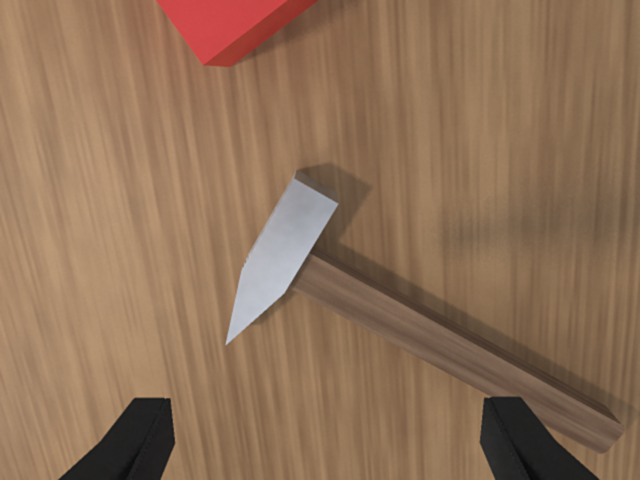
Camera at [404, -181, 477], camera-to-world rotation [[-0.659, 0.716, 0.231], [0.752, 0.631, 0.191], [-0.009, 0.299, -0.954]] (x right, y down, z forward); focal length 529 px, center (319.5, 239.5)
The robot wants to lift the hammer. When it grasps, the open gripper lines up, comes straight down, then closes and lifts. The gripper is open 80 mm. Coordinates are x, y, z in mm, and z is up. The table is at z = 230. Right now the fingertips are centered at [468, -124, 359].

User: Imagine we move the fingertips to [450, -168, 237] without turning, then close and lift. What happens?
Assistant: It slips out as the fingers close.

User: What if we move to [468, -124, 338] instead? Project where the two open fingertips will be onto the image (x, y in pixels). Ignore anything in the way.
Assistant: [192, 376] and [461, 375]

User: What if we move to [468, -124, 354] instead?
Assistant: [178, 408] and [475, 407]

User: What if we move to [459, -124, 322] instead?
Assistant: [221, 330] and [469, 329]

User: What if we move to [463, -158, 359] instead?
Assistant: [74, 329] and [400, 328]

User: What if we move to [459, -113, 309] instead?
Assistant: [254, 331] and [483, 331]

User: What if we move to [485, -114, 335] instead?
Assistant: [187, 423] and [442, 423]

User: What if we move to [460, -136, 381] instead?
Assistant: [126, 425] and [500, 424]
